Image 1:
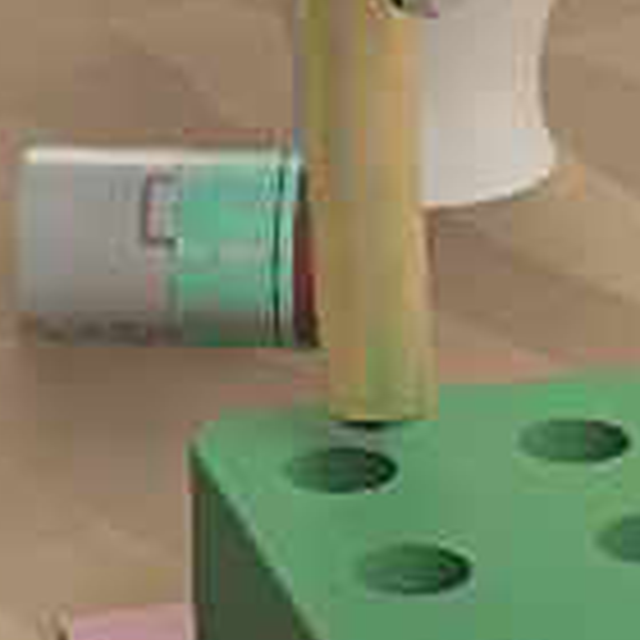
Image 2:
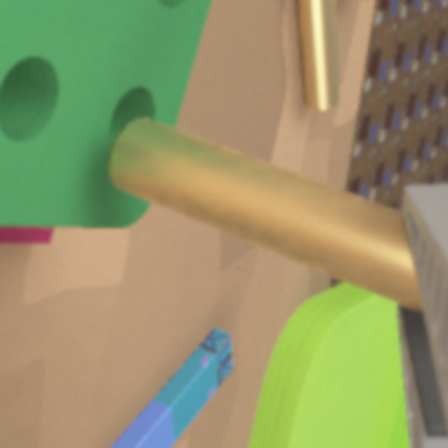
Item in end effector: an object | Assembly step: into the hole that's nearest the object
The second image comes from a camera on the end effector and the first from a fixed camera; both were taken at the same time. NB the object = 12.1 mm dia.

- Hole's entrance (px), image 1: [340, 469]
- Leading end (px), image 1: [378, 417]
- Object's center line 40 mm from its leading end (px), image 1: [358, 67]
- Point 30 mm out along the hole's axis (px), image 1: [339, 210]
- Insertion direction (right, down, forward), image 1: [0.05, 0.91, 0.41]
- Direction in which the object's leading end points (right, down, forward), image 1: [0.10, 0.92, 0.37]
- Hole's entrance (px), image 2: [132, 122]
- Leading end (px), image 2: [123, 149]
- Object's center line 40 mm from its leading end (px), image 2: [347, 237]
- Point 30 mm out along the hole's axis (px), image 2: [288, 170]
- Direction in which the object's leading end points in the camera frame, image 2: [-0.87, -0.30, 0.39]
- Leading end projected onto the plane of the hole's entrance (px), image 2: [106, 143]
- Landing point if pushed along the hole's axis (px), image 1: [378, 447]

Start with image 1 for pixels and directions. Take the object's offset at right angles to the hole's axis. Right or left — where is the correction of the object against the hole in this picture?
Left

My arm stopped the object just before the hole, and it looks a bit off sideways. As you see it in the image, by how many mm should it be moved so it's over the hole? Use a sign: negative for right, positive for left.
+4.1 mm

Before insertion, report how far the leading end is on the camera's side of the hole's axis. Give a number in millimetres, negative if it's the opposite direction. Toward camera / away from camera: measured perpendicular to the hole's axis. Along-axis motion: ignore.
-5.7

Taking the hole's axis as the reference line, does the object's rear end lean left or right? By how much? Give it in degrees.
Left, 3°

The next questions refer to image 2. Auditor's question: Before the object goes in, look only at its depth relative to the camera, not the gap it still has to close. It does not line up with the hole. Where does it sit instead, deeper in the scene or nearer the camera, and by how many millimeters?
Nearer the camera, 5.3 mm

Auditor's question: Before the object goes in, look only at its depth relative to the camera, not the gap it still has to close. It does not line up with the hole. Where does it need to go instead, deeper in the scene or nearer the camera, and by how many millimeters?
Deeper in the scene, 5.3 mm
